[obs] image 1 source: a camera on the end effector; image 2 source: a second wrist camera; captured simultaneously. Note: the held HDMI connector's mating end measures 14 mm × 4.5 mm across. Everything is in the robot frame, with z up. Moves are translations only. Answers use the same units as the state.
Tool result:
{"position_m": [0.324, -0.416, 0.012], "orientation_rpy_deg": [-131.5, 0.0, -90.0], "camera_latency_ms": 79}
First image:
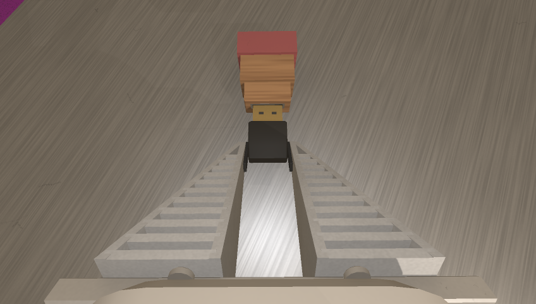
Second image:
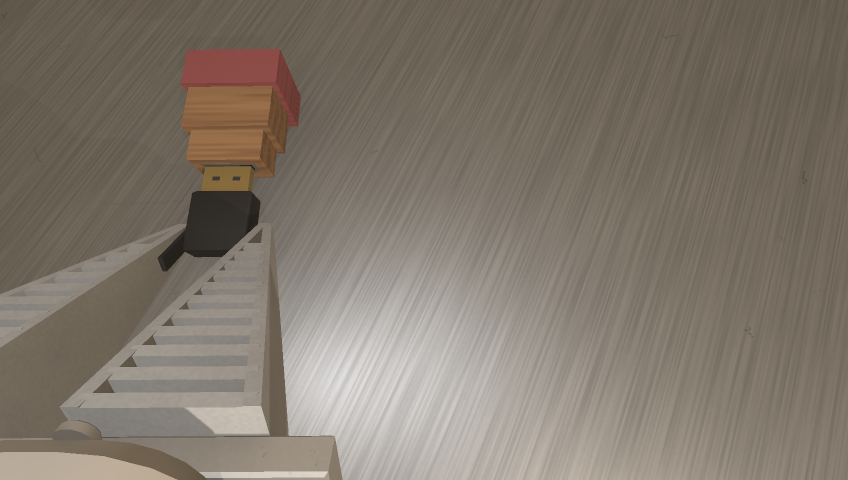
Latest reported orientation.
[-131.5, 0.0, -90.0]
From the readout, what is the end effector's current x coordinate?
0.324
